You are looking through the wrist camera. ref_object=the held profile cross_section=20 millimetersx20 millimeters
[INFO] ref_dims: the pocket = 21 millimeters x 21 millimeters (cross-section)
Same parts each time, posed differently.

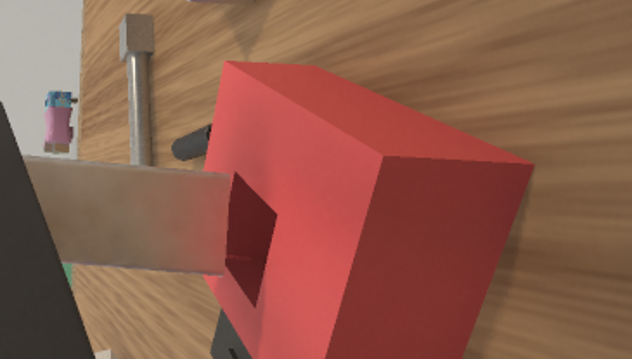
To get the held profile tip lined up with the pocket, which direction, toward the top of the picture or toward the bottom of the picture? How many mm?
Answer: down, 3 mm

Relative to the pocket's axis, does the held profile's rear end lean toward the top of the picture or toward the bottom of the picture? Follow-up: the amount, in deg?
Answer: up, 2°
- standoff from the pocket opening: 9 mm

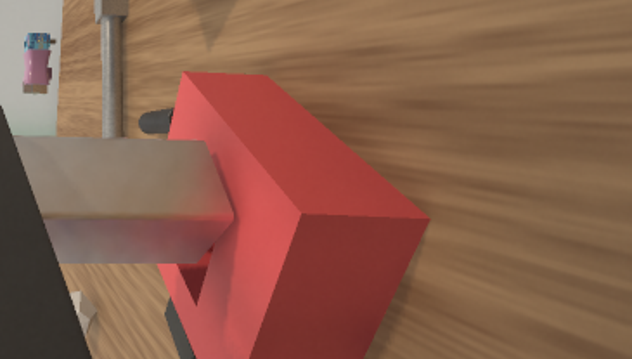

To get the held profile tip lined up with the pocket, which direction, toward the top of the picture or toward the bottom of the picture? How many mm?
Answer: down, 9 mm

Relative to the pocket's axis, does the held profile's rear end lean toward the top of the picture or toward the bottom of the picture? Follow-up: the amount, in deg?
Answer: down, 2°
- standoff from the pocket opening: 3 mm

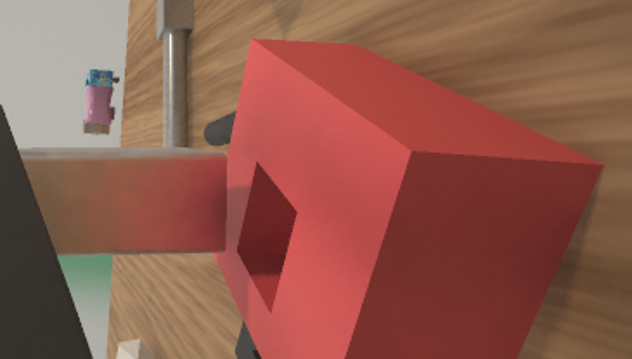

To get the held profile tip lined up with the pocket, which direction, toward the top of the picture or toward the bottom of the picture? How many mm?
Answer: down, 6 mm

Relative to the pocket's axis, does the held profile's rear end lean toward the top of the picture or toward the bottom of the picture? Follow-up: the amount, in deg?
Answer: down, 5°
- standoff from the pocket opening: 8 mm

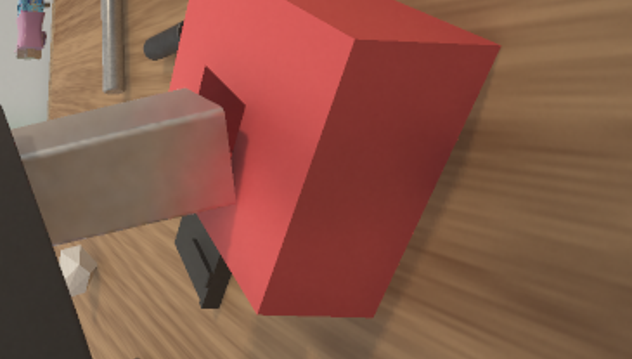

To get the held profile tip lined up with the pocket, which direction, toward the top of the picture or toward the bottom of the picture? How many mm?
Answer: up, 3 mm

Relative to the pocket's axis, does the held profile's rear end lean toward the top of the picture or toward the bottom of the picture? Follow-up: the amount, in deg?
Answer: down, 16°
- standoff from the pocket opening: 3 mm

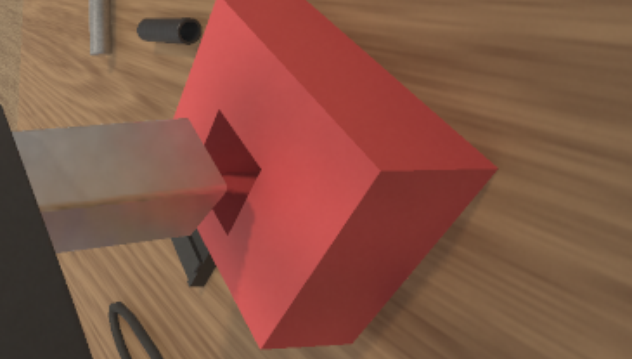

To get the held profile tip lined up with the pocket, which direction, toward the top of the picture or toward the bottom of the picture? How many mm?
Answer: up, 1 mm

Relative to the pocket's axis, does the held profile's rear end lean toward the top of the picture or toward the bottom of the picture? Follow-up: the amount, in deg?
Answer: down, 4°
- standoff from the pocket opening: 10 mm

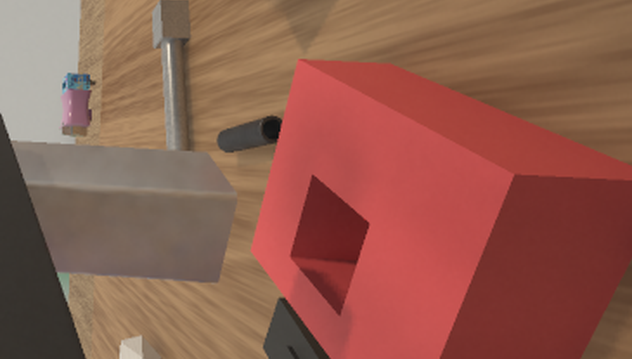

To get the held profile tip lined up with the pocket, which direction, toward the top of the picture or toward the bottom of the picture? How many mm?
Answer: down, 4 mm

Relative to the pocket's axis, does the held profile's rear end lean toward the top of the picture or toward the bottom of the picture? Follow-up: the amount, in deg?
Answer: up, 1°
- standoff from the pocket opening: 25 mm

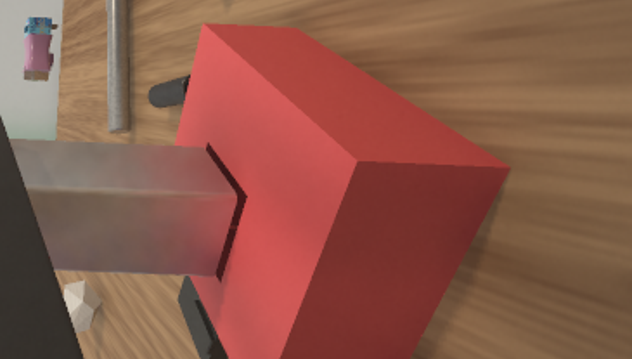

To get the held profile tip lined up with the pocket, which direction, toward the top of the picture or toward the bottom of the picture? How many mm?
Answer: 0 mm

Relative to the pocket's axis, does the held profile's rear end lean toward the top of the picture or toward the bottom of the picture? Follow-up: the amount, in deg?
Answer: 0°
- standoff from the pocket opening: 1 mm
